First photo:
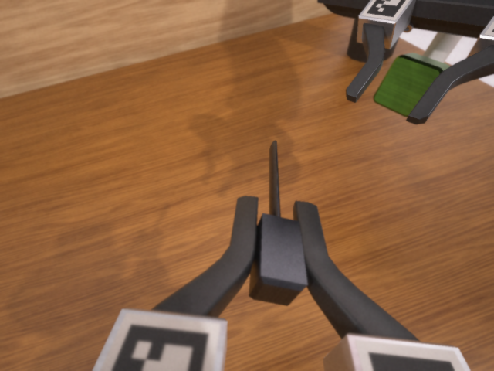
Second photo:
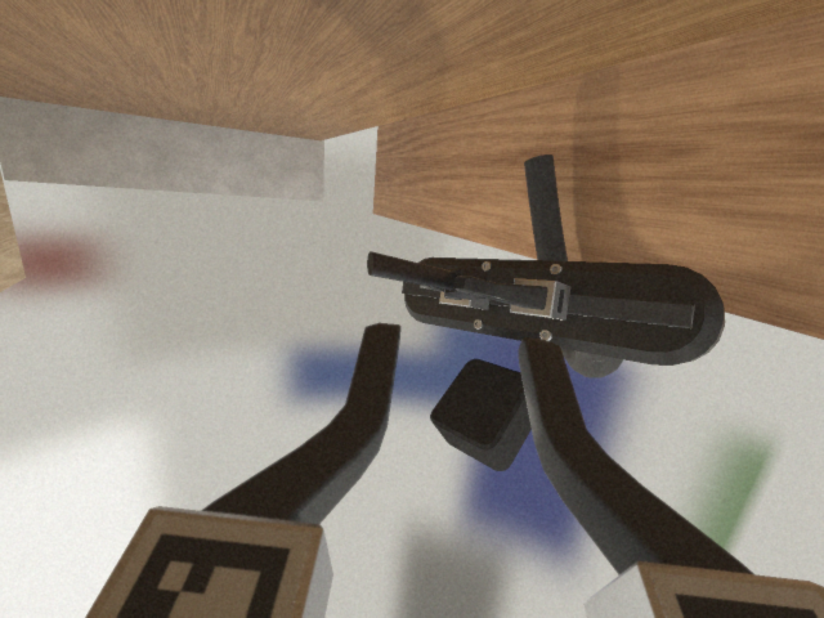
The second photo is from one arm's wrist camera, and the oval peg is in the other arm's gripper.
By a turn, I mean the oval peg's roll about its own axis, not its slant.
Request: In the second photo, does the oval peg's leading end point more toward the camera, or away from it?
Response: toward
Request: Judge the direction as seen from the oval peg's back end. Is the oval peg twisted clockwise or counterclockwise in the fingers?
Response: clockwise
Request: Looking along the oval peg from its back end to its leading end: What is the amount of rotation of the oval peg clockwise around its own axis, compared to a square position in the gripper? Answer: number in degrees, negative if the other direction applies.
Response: +10
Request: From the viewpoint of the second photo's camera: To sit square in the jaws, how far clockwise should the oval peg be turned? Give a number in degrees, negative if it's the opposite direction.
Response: +10
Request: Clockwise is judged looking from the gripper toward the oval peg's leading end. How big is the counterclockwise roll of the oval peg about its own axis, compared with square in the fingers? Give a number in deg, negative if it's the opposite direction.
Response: -10
